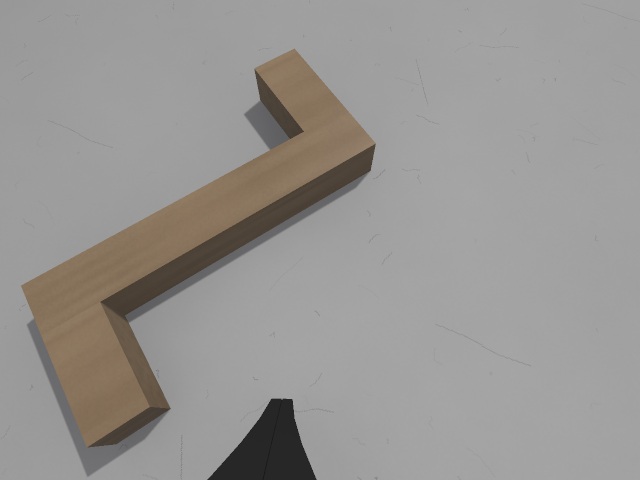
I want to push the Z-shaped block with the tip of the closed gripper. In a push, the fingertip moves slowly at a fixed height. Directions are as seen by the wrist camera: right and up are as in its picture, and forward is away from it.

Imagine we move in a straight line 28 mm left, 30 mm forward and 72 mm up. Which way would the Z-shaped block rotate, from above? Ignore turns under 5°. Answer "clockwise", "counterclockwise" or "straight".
straight

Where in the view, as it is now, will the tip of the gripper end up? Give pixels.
(202, 162)

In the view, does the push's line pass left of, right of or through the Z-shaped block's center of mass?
Through it

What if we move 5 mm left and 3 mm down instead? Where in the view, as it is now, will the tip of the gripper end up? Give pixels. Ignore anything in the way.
(263, 437)

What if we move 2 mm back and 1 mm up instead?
(281, 425)
